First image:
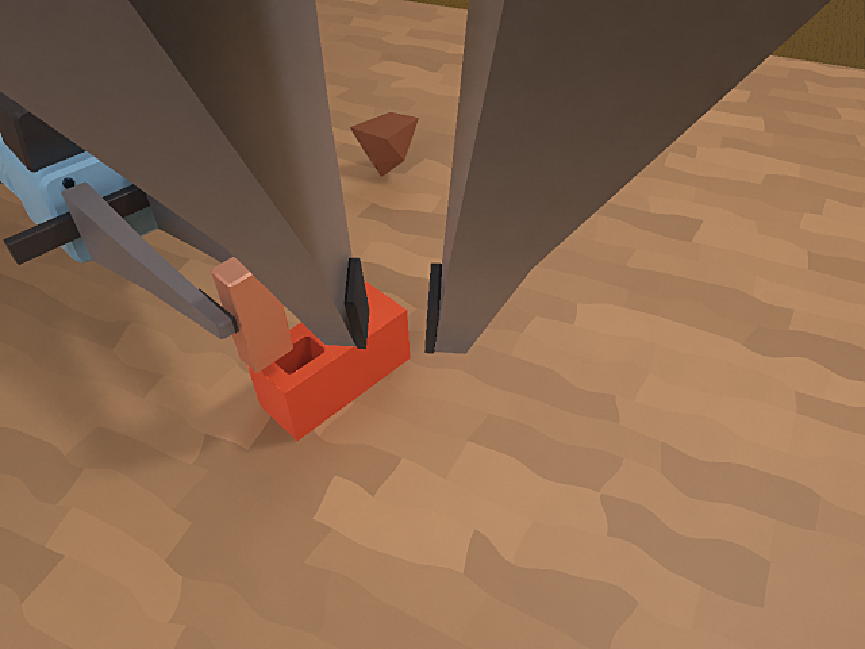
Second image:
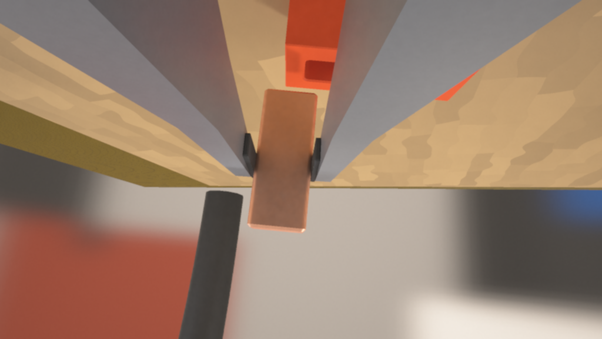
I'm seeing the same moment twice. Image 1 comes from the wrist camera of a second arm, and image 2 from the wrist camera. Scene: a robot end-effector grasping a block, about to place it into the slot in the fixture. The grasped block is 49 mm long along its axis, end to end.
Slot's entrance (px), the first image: x=298, y=353
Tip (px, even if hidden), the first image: x=266, y=353
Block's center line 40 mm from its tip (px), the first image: x=246, y=283
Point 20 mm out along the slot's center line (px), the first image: x=290, y=321
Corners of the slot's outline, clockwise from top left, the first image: x=269, y=357, x=307, y=333, x=326, y=349, x=289, y=374
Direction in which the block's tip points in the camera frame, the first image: [0.01, 0.68, 0.73]
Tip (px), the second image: x=291, y=97
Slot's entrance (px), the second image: x=330, y=73
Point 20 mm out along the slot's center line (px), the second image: x=327, y=121
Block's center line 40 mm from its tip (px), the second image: x=279, y=202
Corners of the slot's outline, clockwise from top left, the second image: x=305, y=60, x=360, y=65, x=353, y=84, x=303, y=80
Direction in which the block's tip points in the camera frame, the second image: [0.09, -0.97, 0.24]
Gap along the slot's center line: 1.16 cm
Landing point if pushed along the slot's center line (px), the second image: x=293, y=70
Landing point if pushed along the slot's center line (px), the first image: x=272, y=371

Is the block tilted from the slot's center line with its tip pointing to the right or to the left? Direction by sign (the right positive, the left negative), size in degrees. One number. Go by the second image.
1
